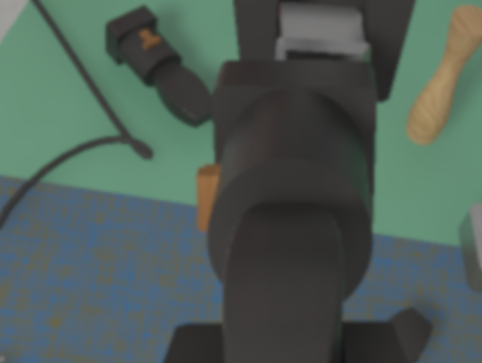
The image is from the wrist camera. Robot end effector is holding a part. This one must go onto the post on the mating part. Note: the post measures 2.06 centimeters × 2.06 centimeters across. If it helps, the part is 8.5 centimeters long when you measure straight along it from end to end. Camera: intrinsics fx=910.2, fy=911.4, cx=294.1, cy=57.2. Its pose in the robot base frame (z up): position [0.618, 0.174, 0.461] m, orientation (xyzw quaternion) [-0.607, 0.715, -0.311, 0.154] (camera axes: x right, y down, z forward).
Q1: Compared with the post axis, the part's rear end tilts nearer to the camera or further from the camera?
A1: nearer
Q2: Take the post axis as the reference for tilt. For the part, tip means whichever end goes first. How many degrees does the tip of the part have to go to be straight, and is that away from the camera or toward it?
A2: 1.9°, toward the camera
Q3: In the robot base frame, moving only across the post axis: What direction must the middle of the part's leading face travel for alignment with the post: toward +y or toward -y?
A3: -y
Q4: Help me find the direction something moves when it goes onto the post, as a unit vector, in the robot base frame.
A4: [0.85, -0.24, -0.46]
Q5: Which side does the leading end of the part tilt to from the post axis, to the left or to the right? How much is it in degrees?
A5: right, 2.7°
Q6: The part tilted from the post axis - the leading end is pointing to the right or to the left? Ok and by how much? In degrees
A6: right, 2.7°
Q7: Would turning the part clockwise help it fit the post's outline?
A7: Yes.
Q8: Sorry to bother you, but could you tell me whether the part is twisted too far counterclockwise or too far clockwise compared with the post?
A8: Counterclockwise
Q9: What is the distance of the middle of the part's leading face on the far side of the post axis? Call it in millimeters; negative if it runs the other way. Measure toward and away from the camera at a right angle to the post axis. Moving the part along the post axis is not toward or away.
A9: 0.5
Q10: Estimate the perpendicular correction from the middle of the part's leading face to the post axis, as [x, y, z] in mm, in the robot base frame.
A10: [-0.7, -5.6, 1.7]
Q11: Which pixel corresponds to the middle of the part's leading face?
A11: (296, 129)
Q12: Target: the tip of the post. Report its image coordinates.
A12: (320, 86)
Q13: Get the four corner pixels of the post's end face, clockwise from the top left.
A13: (284, 47), (363, 53), (355, 124), (278, 119)
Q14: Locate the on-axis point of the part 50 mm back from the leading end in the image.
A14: (287, 273)
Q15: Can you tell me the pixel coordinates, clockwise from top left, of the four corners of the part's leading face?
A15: (219, 58), (373, 60), (369, 196), (223, 195)
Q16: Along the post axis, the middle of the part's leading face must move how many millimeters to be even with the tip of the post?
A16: 18.7 mm
